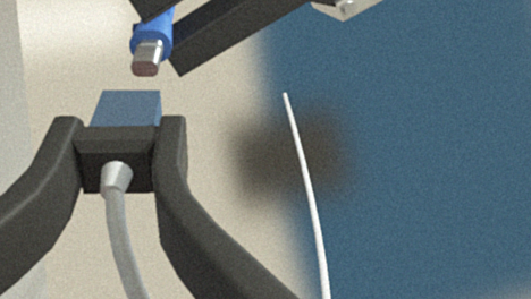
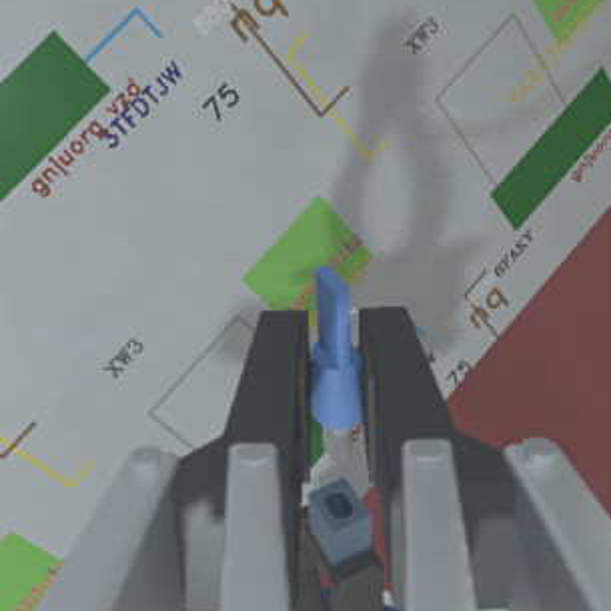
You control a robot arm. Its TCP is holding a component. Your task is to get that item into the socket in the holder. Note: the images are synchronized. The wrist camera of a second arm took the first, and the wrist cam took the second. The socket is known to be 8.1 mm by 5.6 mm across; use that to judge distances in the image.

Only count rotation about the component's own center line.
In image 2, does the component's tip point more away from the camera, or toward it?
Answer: Away
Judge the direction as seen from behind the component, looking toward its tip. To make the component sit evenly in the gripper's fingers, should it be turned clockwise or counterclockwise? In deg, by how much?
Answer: Clockwise, 28°
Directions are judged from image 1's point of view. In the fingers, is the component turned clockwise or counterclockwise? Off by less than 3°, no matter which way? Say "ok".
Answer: Clockwise
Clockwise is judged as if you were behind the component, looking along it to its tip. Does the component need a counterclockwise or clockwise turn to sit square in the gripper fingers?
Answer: Clockwise
